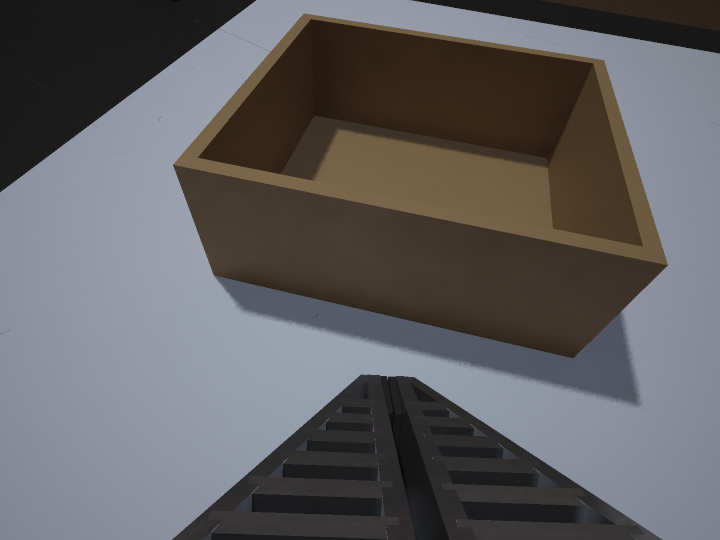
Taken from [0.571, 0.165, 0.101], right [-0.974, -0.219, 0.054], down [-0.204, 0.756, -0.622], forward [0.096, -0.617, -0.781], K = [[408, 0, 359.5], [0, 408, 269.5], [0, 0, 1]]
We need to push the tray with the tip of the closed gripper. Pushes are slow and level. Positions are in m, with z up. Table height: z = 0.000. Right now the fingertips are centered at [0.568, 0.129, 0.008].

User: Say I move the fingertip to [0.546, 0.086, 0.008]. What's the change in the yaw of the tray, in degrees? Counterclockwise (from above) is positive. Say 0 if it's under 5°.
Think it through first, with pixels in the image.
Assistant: The push goes from [385, 408] to [487, 281].
In the image, it goes mostly up.
The center of mass is at [417, 175]. Projected to the push's height, it's at [413, 192].
The push's line passes right of the center of mass.
Pushing up, right of the center of mass, turns it counterclockwise.
Answer: 14
